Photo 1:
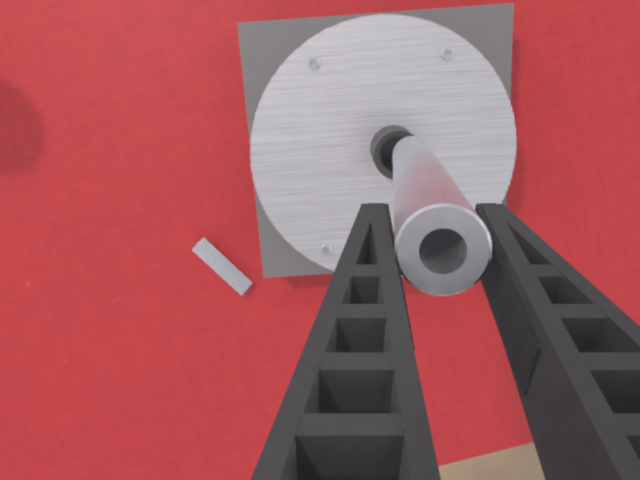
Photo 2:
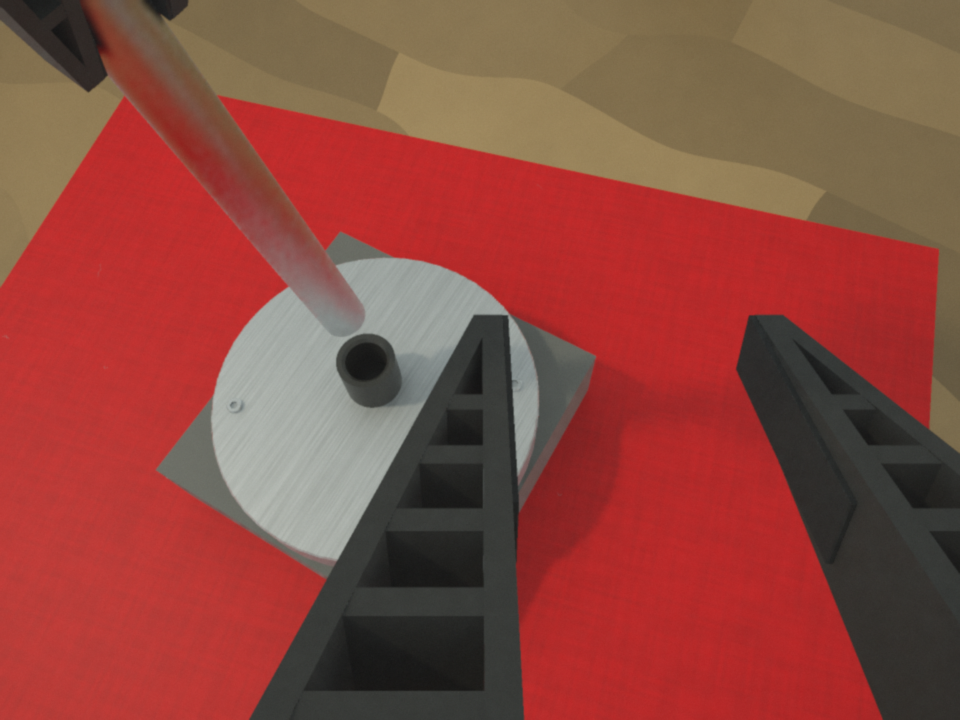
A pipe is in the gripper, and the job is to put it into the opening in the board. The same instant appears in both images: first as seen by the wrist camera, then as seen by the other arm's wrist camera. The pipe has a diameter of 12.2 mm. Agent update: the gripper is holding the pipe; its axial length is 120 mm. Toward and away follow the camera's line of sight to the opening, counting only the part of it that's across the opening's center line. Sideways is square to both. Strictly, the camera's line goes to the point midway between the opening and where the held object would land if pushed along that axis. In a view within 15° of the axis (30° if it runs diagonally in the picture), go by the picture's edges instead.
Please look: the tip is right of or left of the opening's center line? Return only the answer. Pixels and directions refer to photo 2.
Left

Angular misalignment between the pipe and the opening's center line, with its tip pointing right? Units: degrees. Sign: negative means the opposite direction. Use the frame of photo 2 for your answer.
+8

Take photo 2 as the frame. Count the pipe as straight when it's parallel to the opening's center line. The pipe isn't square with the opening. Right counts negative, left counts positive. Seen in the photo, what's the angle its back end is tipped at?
8°

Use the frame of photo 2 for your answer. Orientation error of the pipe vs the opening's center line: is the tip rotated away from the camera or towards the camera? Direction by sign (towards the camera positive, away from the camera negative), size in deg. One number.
0

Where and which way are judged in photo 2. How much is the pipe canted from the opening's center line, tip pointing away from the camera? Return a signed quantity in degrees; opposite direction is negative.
0

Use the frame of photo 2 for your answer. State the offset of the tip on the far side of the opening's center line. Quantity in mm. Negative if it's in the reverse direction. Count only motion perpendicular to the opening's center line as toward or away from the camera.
+4.1
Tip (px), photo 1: [411, 155]
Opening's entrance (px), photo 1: [398, 155]
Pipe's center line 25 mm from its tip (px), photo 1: [414, 164]
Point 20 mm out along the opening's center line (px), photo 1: [406, 166]
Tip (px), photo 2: [344, 316]
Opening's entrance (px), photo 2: [365, 359]
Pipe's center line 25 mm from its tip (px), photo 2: [311, 273]
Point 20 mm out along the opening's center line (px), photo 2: [353, 328]
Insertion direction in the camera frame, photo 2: [0.03, 0.43, 0.90]
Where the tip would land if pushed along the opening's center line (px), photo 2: [357, 350]
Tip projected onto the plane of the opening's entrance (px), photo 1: [402, 144]

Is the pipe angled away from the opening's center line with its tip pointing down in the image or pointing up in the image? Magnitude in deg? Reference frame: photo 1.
4° down

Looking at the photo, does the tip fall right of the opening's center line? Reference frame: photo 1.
Yes

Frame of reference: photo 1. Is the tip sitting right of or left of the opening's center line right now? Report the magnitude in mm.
1.3 mm right
